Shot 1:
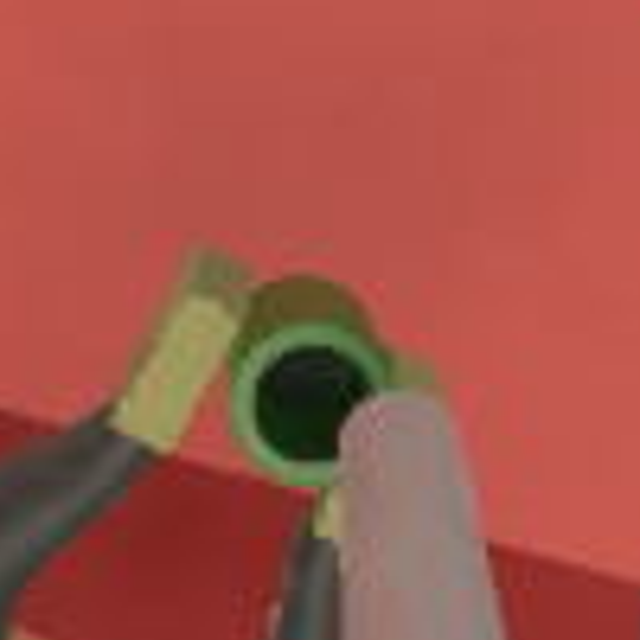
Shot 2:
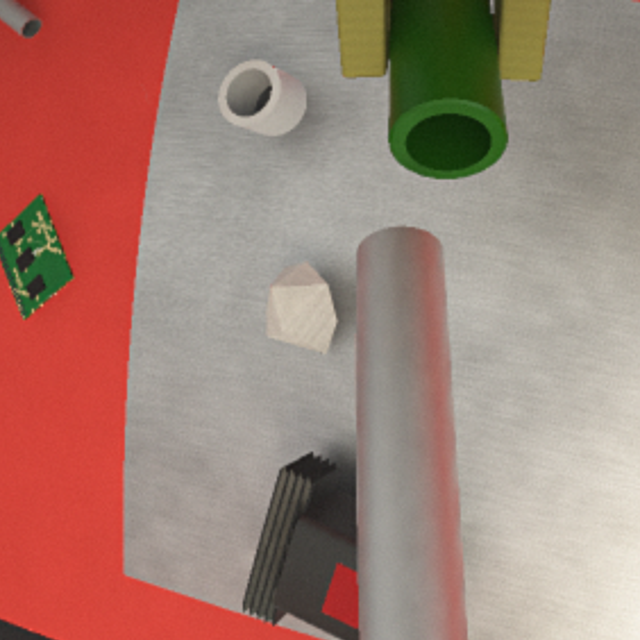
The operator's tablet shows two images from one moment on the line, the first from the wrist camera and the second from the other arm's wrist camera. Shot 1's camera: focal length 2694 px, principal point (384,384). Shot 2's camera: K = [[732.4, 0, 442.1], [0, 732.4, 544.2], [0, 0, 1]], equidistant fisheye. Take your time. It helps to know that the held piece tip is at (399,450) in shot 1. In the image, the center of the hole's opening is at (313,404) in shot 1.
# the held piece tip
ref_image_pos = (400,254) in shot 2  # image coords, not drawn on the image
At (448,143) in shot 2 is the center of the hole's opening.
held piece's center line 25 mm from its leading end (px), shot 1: (408,525)
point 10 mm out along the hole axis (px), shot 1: (317,424)
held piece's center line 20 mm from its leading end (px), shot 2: (404,395)
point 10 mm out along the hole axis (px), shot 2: (451,198)
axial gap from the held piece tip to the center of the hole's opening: 1.7 cm
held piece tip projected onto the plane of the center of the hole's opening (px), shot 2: (399,156)
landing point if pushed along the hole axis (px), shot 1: (387,415)
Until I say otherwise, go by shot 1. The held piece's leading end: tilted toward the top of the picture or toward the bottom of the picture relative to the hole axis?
up
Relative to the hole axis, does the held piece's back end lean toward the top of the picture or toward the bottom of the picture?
down
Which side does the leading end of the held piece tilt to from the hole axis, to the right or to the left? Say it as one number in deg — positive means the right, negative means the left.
2.2
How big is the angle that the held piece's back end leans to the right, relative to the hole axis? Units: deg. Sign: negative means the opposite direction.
-2.2
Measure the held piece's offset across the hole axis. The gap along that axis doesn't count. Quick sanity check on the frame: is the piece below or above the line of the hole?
Below
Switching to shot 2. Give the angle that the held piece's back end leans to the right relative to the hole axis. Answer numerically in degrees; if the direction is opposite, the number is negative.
0.9
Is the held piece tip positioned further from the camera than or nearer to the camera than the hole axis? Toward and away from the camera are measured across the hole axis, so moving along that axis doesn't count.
further
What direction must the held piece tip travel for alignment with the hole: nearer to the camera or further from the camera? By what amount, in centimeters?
0.2 cm nearer
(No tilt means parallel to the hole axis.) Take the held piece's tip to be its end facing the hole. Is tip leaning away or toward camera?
away
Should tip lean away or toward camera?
toward
